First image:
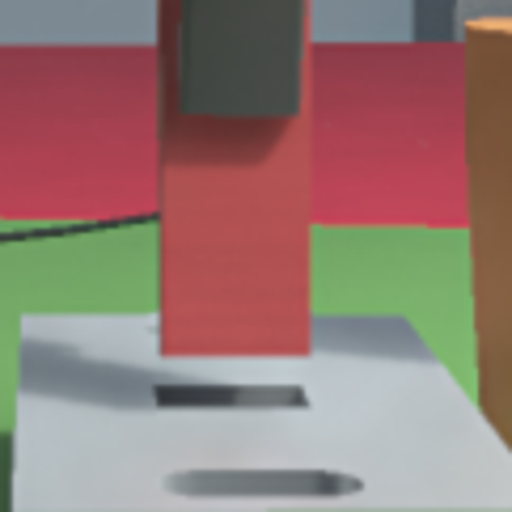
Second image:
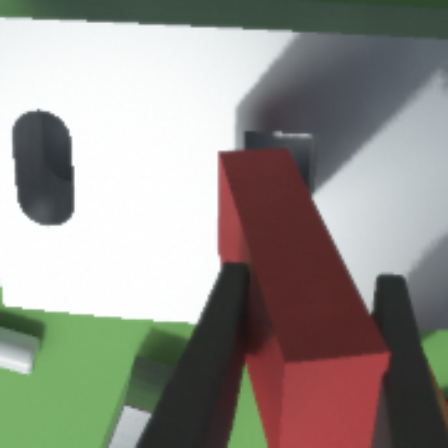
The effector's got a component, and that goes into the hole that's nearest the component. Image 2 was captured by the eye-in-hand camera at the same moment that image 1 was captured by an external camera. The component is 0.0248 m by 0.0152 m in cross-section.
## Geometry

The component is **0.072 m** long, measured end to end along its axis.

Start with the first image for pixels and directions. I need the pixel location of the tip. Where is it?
(233, 356)
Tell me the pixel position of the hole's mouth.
(230, 396)
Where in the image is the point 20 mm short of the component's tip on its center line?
(233, 237)
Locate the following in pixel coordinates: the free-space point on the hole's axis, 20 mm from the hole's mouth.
(233, 282)
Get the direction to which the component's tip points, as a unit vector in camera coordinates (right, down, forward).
[0.01, 1.00, 0.09]
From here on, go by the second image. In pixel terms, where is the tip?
(251, 200)
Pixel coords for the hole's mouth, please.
(278, 184)
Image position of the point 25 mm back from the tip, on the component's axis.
(272, 259)
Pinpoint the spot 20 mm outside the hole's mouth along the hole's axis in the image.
(277, 228)
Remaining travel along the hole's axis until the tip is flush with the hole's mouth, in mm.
8.4 mm
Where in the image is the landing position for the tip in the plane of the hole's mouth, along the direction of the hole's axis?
(252, 182)
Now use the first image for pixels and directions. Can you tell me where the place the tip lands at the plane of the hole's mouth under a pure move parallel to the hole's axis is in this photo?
(232, 404)
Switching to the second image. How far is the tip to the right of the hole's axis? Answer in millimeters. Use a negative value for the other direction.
-5.9
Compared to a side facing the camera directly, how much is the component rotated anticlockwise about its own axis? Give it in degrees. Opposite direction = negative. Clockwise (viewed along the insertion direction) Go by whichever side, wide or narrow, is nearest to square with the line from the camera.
-19
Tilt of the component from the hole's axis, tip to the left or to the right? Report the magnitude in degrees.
11° left
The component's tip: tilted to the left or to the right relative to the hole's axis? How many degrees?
11° left
